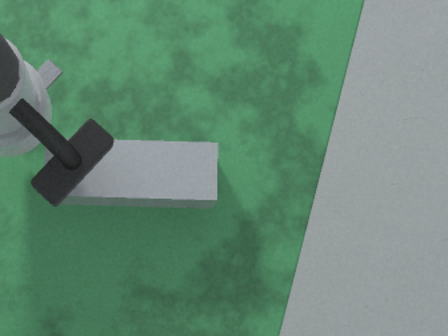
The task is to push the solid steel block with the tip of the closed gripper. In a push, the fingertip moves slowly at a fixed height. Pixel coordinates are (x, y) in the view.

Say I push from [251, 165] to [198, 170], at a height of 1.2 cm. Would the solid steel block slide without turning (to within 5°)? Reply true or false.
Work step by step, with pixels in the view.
In the view, it goes mostly left.
The center of mass is at [131, 174].
The push's line passes through the center of mass.
Pushing left, through the center of mass, slides it with almost no turn.
Answer: true
